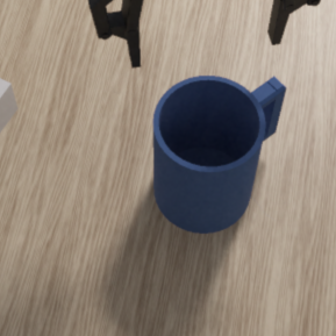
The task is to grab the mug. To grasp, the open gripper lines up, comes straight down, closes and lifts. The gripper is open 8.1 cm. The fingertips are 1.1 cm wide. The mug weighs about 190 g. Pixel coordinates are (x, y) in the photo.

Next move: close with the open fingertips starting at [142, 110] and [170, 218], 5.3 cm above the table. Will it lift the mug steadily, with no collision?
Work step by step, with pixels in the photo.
Way in: clear.
The fingers overlap it by 3.9 cm from their tips.
They meet a corner or a slope.
That's too steep for friction to hold.
Answer: No.
